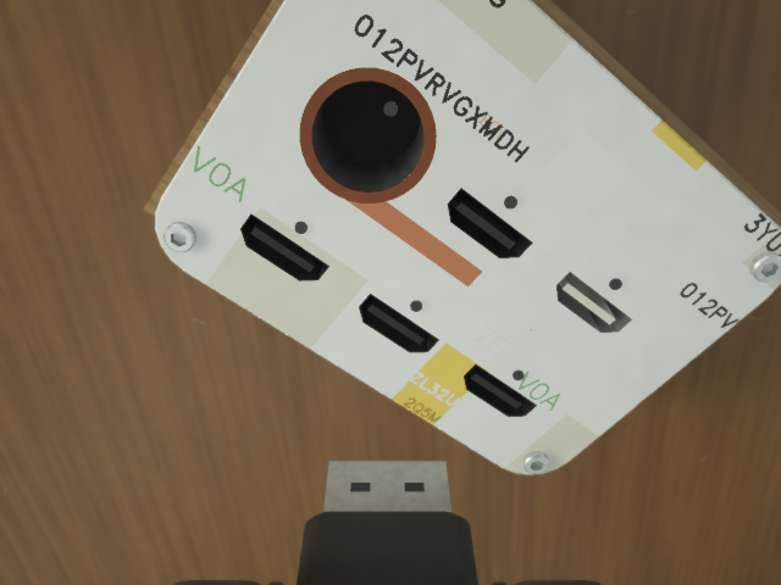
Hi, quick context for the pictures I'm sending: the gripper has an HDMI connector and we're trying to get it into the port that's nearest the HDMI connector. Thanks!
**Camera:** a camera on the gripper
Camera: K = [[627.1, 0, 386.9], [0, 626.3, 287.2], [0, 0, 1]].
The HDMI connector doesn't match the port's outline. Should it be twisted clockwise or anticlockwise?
clockwise
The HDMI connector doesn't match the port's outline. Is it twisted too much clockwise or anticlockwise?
anticlockwise
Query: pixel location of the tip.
(387, 473)
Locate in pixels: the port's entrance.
(396, 327)
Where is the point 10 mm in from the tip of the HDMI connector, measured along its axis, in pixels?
(387, 542)
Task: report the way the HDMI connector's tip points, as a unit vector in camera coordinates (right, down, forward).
[0.00, -0.49, 0.87]
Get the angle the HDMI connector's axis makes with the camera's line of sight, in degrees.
46
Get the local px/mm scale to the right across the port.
5.9
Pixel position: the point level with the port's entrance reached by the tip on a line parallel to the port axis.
(389, 329)
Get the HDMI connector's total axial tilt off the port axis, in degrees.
1
